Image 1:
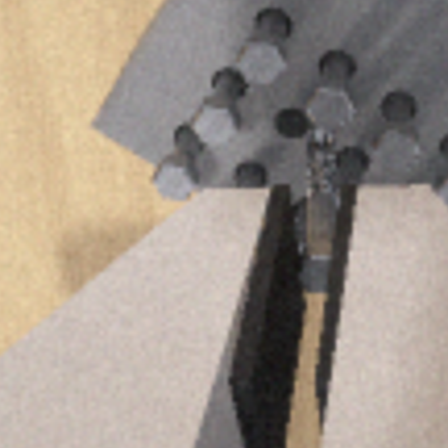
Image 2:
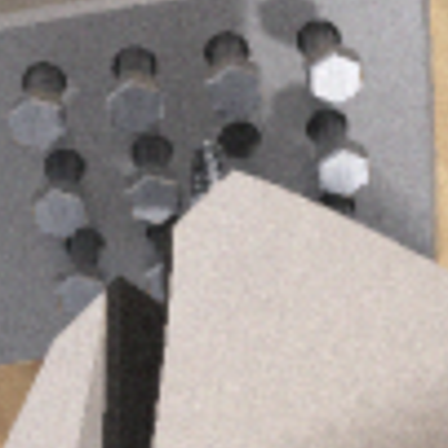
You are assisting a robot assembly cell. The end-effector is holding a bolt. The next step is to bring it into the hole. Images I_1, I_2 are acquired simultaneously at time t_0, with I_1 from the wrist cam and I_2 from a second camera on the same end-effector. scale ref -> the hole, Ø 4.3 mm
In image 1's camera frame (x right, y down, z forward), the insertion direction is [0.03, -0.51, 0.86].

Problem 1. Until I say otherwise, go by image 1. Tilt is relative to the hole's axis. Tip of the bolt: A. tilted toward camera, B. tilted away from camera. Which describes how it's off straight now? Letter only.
B
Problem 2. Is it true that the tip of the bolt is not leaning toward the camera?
Yes
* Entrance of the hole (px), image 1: (292, 123)
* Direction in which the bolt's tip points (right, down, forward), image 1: [-0.08, -0.50, 0.86]
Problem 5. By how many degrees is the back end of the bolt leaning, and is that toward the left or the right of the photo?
6°, toward the right.
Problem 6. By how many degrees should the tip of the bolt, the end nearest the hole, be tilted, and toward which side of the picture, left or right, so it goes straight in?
6° to the right
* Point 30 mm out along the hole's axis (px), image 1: (253, 296)
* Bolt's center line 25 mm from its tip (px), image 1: (322, 273)
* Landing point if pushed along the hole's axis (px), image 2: (206, 153)
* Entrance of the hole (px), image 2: (239, 139)
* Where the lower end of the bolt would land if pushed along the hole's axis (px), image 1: (320, 132)
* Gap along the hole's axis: 0.3 mm
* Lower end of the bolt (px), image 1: (320, 134)
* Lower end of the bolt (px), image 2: (207, 155)
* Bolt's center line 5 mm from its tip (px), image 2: (206, 182)
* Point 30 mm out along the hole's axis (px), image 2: (276, 323)
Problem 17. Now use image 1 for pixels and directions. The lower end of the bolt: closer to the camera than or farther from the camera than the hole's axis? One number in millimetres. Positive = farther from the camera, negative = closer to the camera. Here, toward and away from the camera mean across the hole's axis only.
+0.4
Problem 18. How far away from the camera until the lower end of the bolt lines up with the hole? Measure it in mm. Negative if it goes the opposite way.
-0.4
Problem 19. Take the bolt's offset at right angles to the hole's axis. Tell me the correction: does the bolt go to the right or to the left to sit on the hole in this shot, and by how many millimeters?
To the left, 3.5 millimeters
